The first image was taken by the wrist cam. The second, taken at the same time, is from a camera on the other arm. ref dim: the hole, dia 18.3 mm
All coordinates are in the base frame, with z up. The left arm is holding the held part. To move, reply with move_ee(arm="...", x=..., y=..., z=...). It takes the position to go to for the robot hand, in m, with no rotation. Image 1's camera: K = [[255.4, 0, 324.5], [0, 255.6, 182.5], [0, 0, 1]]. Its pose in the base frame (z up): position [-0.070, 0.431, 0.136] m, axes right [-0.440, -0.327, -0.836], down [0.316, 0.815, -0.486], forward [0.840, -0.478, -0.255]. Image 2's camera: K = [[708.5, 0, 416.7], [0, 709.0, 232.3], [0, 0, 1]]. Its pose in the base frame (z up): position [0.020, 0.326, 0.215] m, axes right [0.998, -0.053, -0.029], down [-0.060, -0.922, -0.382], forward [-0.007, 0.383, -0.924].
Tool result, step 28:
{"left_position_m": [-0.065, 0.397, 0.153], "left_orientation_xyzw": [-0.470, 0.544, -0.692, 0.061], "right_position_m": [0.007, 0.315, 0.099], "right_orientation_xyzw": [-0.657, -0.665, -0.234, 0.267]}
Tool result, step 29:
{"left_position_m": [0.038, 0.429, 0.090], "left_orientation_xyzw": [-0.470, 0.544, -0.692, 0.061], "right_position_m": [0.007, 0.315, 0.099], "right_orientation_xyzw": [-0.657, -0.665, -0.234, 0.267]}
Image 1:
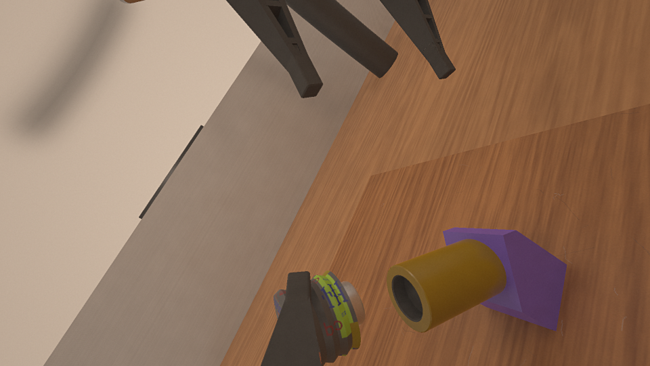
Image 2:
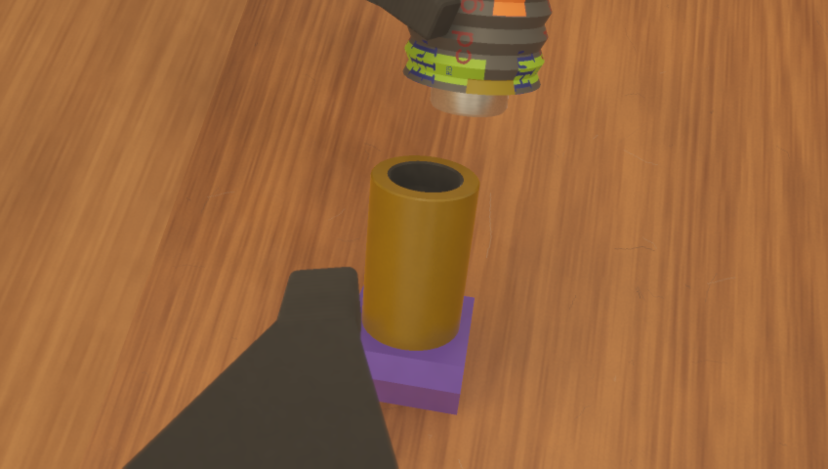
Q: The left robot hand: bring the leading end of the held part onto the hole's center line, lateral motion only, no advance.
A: move_ee(arm="left", x=0.030, y=0.433, z=0.088)
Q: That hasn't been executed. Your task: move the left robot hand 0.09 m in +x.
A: move_ee(arm="left", x=0.128, y=0.429, z=0.090)
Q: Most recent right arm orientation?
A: [-0.657, -0.665, -0.234, 0.267]
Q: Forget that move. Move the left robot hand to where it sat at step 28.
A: move_ee(arm="left", x=-0.065, y=0.397, z=0.153)
